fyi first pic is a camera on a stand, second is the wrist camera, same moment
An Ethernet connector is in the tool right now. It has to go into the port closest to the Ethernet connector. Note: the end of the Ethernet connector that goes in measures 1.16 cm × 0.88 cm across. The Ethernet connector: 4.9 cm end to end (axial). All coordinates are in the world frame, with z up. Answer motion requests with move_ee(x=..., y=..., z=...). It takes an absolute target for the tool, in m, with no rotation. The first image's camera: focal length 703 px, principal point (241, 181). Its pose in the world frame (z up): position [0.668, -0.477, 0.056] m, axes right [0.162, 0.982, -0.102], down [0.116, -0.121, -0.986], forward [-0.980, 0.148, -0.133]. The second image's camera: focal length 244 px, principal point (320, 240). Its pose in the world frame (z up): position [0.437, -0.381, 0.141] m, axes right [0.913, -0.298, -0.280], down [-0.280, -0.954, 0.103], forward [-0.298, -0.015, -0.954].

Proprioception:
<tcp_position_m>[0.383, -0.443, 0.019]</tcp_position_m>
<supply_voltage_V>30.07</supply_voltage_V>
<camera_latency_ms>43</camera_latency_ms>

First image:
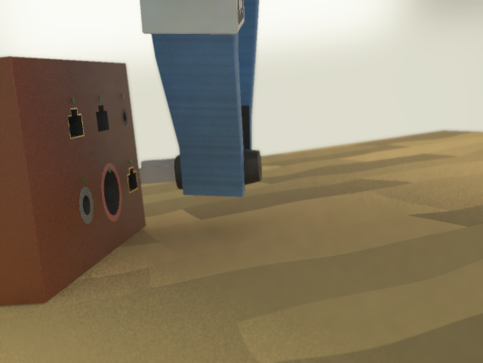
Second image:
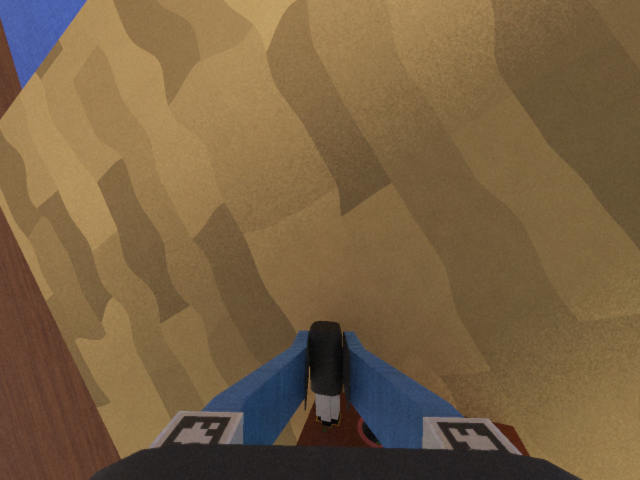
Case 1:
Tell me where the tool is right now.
[0.383, -0.443, 0.019]

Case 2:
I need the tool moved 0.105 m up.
move_ee(x=0.383, y=-0.443, z=0.124)
